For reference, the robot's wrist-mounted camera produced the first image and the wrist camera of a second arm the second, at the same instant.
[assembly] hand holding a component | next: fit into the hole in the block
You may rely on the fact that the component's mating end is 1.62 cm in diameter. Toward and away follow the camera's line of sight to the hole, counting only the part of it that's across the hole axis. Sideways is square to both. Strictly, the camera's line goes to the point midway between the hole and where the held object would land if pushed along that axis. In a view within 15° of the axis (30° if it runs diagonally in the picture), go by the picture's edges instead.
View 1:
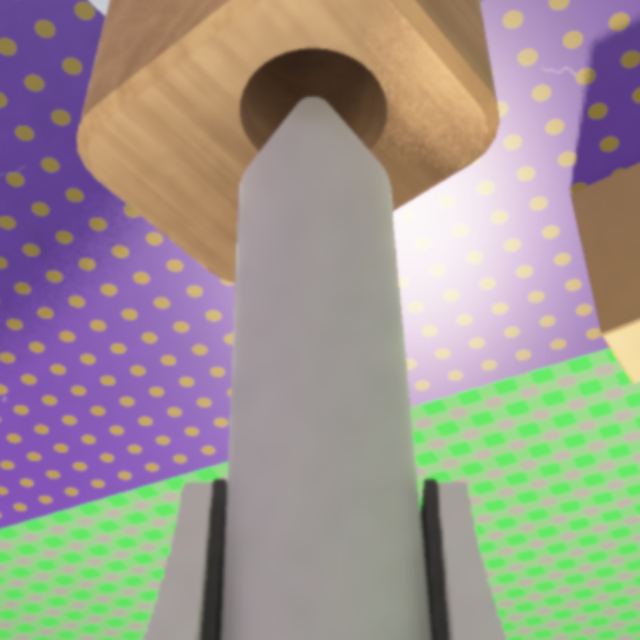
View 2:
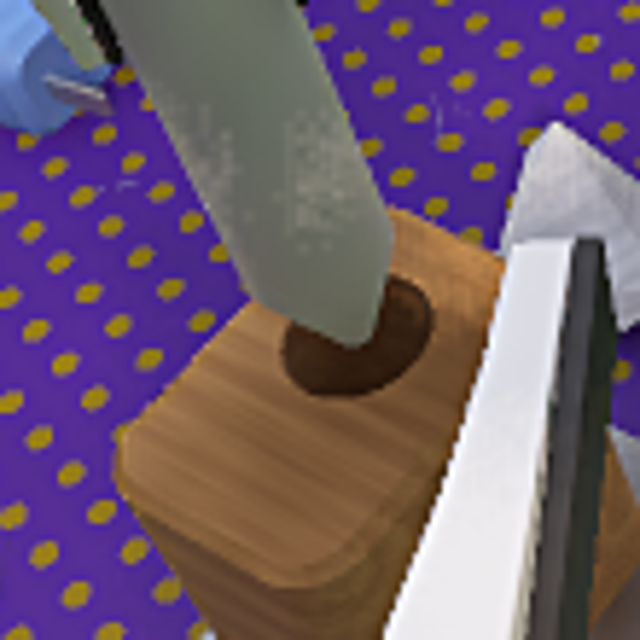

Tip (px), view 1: [312, 111]
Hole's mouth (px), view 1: [313, 112]
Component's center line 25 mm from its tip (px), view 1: [316, 266]
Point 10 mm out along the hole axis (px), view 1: [312, 167]
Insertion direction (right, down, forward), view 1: [0.00, -0.74, 0.67]
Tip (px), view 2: [355, 331]
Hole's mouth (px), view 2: [357, 335]
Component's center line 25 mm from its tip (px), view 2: [289, 190]
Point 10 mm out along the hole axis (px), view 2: [329, 279]
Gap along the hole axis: 0 mm
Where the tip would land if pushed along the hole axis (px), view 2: [355, 332]
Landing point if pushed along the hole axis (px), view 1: [312, 110]

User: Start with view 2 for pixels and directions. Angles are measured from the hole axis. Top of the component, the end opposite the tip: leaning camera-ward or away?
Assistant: Camera-ward

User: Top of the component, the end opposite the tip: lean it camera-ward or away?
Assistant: Away

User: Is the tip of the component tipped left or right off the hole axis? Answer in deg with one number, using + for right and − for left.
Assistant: -1

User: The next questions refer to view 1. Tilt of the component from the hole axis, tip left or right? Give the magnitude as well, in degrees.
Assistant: 1 degree left
